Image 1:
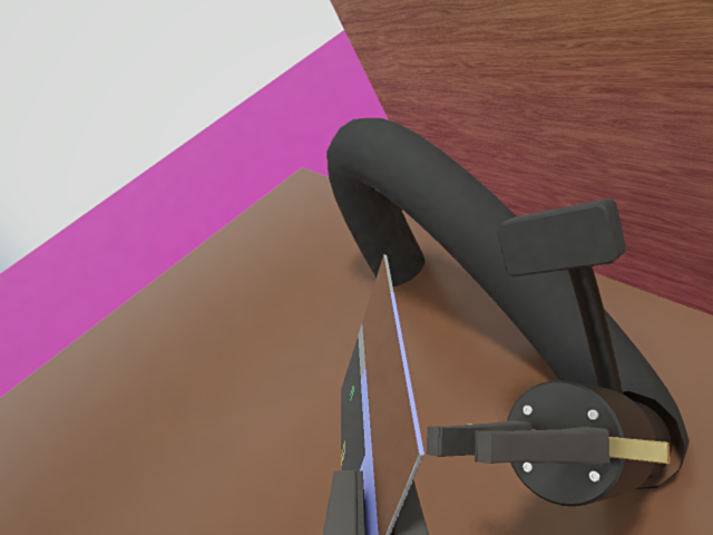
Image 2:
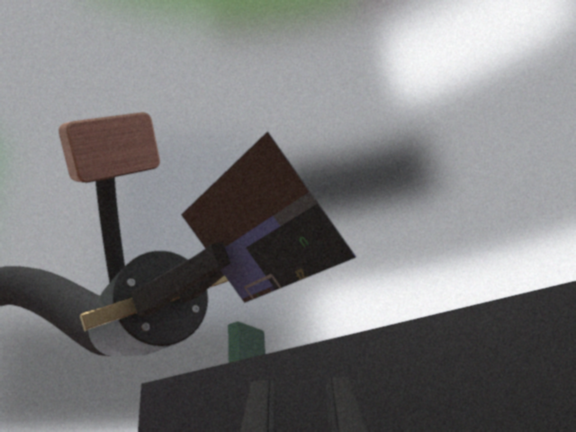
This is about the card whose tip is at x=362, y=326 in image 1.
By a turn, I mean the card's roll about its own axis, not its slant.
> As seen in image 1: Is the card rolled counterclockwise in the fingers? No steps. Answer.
no
